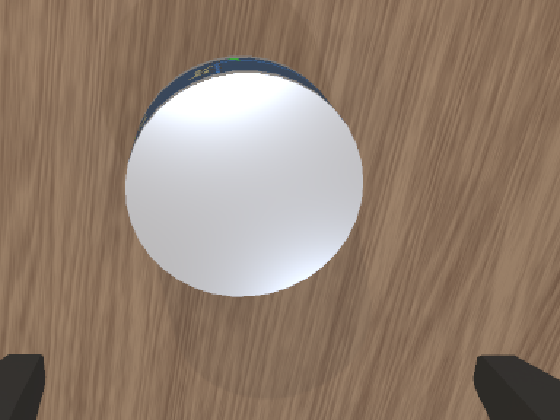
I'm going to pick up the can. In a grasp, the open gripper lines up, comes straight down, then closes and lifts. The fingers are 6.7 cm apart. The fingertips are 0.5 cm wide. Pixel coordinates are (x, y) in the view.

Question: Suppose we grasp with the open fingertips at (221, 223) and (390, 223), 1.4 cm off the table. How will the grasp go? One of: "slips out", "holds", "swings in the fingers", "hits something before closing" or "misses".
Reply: hits something before closing
